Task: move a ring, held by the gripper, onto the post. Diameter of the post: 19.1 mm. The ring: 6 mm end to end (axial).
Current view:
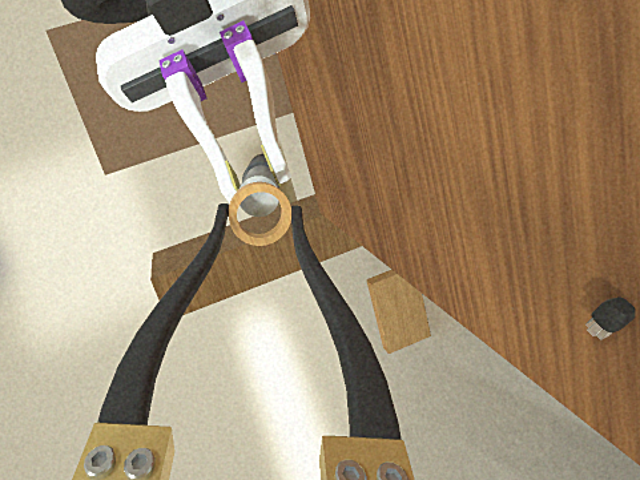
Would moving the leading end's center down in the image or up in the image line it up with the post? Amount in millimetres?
up, 5 mm
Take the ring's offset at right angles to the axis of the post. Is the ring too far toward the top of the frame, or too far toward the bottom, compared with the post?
Too far toward the bottom
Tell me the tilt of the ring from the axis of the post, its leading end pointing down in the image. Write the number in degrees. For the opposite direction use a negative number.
-3
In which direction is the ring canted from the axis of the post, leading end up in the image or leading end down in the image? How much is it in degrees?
up, 3°
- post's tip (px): [258, 196]
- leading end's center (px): [258, 211]
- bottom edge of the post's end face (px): [258, 217]
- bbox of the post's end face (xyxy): [237, 176, 279, 217]
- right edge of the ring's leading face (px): [289, 211]
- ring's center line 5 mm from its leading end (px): [260, 214]
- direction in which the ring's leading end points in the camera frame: [-0.09, -0.14, 0.99]
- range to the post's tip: 18.7 cm
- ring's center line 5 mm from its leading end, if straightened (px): [258, 214]
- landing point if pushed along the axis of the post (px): [259, 208]
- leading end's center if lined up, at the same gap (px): [257, 199]
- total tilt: 8°
